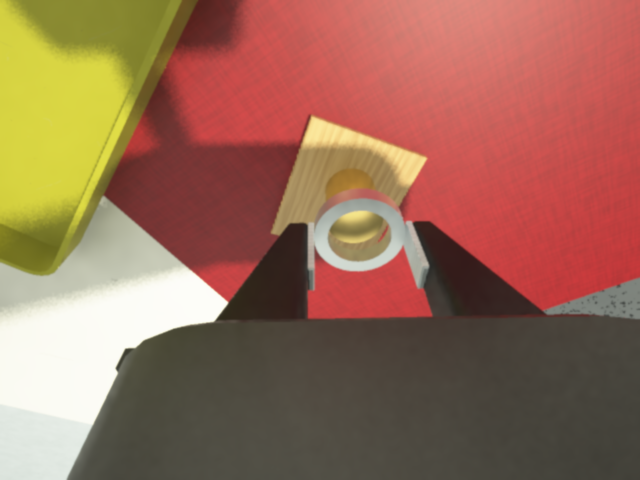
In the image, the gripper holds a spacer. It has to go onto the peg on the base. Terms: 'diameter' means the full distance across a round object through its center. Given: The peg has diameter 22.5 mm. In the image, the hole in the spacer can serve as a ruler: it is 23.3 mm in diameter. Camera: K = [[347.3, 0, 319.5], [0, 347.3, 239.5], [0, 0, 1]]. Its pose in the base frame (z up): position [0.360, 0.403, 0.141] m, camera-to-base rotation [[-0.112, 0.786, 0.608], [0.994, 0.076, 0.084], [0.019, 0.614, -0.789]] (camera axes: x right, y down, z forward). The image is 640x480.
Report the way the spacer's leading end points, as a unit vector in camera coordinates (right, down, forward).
[0.00, -0.62, 0.79]
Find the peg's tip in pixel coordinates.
x=355, y=220
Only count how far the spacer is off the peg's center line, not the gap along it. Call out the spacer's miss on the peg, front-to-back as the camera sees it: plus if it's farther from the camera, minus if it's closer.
-1.9 mm
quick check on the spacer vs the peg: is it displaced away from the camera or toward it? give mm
toward the camera, 1.9 mm
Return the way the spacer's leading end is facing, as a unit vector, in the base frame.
[0.00, 0.02, -1.00]
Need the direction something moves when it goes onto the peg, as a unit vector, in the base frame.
[0.00, 0.00, -1.00]
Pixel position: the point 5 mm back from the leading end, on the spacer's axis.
x=359, y=234
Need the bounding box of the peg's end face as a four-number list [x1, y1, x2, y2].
[327, 196, 383, 242]
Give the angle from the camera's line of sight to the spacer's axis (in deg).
36°
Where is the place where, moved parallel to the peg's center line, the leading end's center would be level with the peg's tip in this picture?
x=356, y=216
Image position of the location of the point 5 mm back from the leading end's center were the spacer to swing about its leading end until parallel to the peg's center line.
x=359, y=234
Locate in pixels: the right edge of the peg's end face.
x=383, y=215
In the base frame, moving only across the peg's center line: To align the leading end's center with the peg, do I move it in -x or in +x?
+x
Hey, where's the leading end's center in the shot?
x=357, y=226
